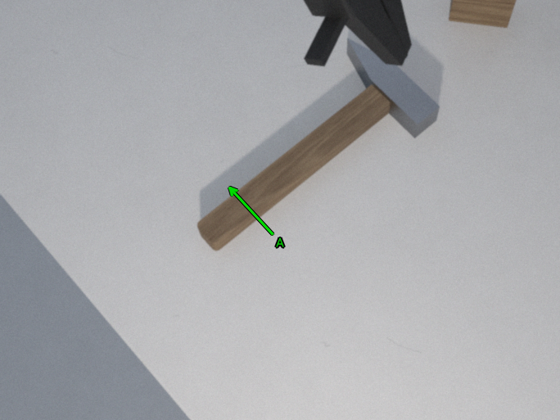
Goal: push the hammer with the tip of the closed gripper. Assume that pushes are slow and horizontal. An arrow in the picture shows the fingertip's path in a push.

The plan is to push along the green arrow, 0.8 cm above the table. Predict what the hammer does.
It slides, and turns clockwise by about 20° (seen from above).
